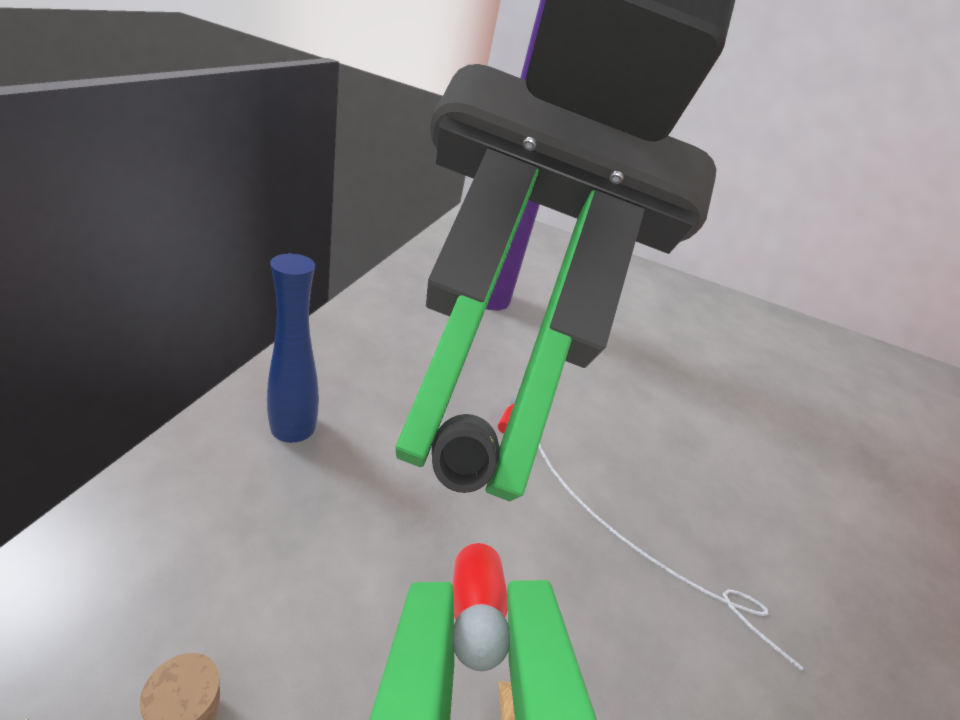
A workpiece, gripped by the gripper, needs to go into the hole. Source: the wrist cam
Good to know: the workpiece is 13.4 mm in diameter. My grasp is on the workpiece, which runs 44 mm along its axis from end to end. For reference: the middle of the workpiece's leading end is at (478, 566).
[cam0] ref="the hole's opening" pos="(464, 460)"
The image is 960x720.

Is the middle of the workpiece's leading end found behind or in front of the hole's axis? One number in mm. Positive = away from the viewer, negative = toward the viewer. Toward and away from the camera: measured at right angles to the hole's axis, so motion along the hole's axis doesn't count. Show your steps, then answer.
Leading end at (478, 566), hole at (464, 460)
Gap along the axis ≈ 0.3 mm
Pushed straight in, it lands at (478, 566)
Its miss has a component of 105.0 px away from the viewer
Scale that way ≈ 3.59 px/mm
Offset = 105.0 / 3.59 = 29.2 mm
Answer: 29.2

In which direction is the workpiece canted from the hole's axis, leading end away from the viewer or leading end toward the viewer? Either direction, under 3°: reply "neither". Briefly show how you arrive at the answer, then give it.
If it were straight, the workpiece would be seen about 22° from end-on
It's seen about 20° from end-on
Its back end leans 22 - 20 = 2° toward the viewer, so its leading end points away from the viewer
Answer: neither

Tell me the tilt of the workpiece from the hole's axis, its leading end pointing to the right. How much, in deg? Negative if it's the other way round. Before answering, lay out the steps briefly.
Leading end at (478, 566)
30 mm back along its center line: (480, 617)
If it were straight, that would be at (478, 622)
The difference has a component of 1.8 px to the right
At about 4.56 px/mm, that's 1.8 / 4.56 = 0.4 mm
Its back end leans asin(0.4 / 30) = 1° that way, so its leading end points to the left
Answer: -1
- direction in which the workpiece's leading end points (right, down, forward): [-0.02, 0.03, 1.00]
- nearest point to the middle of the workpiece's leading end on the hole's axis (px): (464, 461)
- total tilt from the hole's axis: 2°
